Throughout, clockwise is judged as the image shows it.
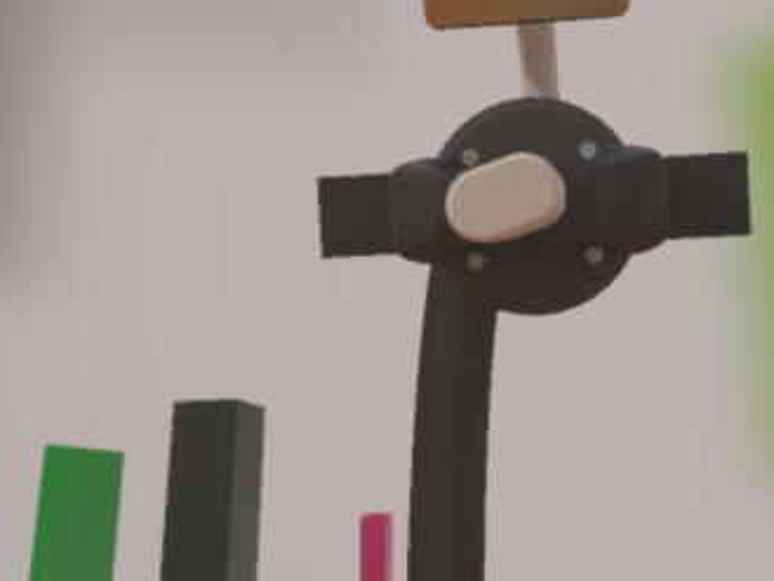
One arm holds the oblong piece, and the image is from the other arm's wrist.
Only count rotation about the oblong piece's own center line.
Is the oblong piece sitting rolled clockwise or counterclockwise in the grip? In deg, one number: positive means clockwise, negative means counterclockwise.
-16
